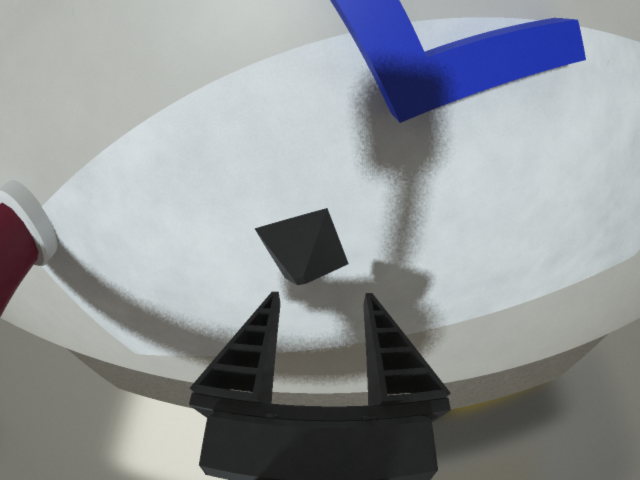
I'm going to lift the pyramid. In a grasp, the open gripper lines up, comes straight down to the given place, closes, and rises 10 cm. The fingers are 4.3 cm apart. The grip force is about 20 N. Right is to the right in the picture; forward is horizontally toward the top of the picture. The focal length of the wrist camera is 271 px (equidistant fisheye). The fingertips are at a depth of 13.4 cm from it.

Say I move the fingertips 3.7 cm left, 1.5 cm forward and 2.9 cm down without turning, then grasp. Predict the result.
A finger hits the pyramid on the way in.

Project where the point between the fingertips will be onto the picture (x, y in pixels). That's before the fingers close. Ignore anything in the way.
(256, 237)

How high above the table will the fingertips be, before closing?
0.9 cm
